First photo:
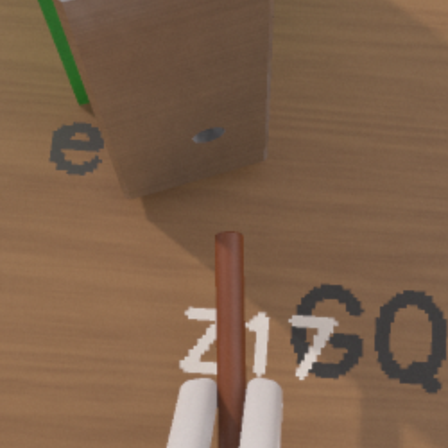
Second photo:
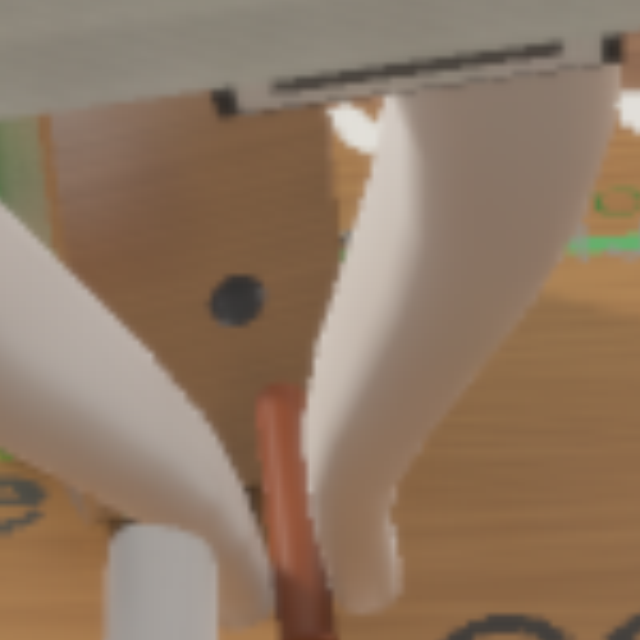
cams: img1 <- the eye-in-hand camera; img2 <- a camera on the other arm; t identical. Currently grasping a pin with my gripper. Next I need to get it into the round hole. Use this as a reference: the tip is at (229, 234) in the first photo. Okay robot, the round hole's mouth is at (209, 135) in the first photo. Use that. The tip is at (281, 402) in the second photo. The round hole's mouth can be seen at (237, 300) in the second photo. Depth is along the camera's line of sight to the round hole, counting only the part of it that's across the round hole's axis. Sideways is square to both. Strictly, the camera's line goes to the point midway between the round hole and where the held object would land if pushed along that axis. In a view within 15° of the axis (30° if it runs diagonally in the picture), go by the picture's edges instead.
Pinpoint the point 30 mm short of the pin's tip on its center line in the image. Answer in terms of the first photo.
(232, 439)

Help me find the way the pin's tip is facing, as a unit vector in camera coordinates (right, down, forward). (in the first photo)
[-0.03, -0.98, 0.19]

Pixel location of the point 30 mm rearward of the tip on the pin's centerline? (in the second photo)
(307, 632)

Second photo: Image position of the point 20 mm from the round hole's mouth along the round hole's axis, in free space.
(320, 409)

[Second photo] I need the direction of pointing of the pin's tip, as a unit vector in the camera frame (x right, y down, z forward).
[-0.04, -0.50, 0.87]

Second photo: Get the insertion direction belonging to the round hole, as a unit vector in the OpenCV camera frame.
[-0.31, -0.40, 0.86]

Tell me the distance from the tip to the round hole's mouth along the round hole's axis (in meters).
0.0153 m

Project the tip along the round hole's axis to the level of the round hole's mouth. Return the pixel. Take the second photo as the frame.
(220, 319)

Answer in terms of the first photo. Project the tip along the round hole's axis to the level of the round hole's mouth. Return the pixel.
(198, 141)

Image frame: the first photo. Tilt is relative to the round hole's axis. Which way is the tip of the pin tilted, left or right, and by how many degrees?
Right, 16.5 degrees

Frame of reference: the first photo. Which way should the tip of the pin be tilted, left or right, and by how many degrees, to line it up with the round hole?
Left, 16.5 degrees
